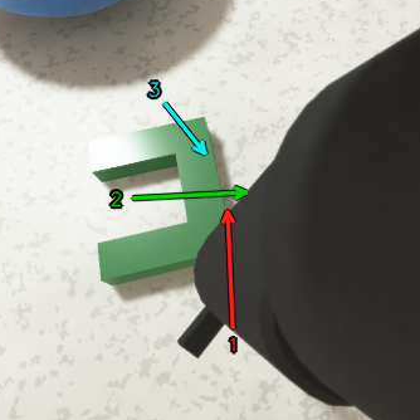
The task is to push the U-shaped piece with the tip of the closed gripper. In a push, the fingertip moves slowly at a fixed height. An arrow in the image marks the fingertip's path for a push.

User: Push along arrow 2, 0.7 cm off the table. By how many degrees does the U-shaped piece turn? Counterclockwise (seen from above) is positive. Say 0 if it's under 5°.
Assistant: 0
